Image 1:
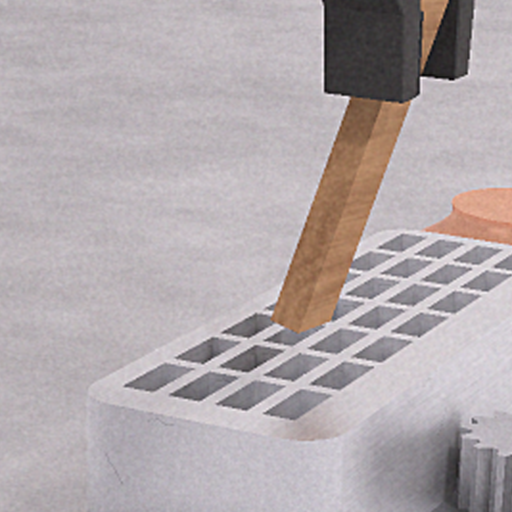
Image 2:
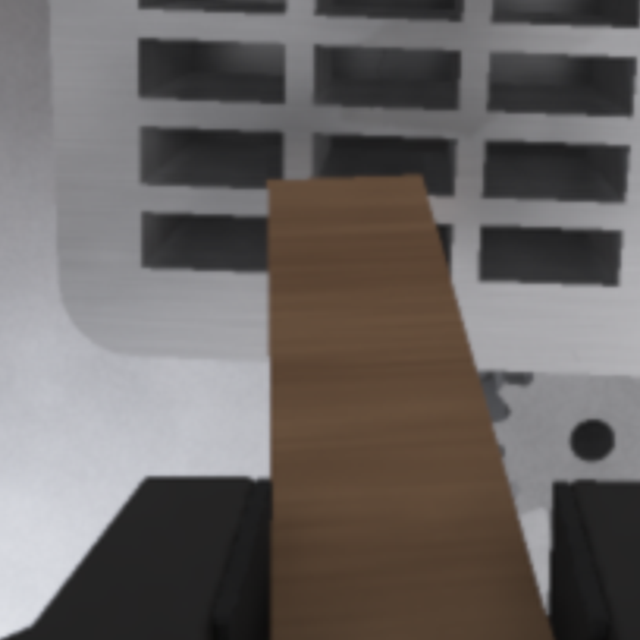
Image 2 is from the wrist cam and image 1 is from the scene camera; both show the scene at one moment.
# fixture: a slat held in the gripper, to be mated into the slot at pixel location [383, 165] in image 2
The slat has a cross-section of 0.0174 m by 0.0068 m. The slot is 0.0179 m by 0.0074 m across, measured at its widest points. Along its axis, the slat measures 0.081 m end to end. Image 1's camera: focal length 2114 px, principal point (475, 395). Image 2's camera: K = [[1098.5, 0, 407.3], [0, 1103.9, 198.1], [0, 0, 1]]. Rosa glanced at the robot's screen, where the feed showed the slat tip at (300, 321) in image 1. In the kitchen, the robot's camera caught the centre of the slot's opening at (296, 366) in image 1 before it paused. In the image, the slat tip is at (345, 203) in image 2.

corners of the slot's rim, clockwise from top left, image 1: (262, 375), (299, 353), (330, 358), (293, 381)
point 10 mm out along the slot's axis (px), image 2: (381, 181)
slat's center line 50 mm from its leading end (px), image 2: (390, 522)
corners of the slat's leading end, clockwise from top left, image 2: (267, 179), (421, 174), (419, 226), (269, 232)
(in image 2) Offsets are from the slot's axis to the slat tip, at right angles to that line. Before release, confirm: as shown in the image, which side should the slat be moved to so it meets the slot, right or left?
Right
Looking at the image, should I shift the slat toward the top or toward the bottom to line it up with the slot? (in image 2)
Shift it toward the top of the image.
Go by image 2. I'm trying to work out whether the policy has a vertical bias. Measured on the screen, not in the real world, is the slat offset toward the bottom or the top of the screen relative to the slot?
Bottom
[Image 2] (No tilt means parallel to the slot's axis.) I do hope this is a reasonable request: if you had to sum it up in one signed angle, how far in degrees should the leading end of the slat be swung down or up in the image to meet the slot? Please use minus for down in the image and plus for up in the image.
-16°
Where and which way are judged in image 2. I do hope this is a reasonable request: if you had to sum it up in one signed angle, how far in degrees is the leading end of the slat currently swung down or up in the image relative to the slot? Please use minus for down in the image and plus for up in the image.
+16°
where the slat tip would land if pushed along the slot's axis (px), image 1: (298, 374)
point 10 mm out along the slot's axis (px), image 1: (298, 322)
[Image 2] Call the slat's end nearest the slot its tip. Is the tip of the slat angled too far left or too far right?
Too far left
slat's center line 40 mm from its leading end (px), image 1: (364, 145)
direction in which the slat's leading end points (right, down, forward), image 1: [-0.35, 0.89, 0.28]
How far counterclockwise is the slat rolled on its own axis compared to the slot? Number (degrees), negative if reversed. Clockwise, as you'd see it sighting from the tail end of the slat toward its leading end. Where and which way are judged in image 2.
2
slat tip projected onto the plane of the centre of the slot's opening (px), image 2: (351, 183)
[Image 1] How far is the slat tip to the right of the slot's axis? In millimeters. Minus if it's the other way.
0.5
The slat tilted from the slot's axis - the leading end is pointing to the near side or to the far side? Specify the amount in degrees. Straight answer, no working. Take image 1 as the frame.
0°
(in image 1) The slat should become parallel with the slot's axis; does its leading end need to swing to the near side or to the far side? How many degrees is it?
0°
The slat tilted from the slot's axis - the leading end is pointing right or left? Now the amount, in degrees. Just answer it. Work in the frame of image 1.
left, 17°
